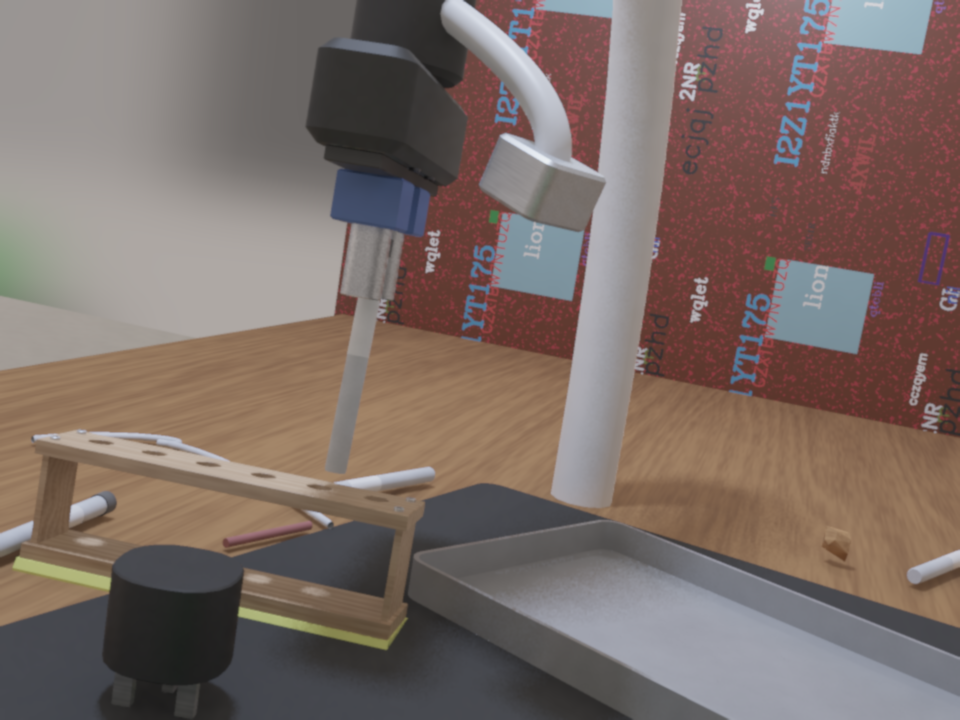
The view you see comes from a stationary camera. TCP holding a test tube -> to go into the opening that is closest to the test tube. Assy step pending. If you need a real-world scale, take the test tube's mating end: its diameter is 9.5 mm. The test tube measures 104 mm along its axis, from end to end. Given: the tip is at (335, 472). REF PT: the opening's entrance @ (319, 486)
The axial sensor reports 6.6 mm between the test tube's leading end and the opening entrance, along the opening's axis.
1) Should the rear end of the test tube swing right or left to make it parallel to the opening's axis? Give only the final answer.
Left

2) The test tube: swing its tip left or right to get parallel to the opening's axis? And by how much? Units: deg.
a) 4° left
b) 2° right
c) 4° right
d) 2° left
b

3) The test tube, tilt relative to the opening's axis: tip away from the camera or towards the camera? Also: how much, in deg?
5° towards

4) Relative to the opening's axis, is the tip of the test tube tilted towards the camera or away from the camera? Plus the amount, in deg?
5° towards
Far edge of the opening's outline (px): (320, 484)
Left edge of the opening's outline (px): (306, 484)
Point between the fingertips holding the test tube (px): (367, 297)
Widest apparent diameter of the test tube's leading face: 19 px
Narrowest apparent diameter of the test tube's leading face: 2 px
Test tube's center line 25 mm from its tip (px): (346, 415)
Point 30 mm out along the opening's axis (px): (330, 418)
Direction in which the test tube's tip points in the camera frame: [-0.19, 0.98, -0.02]
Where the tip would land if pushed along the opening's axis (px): (332, 486)
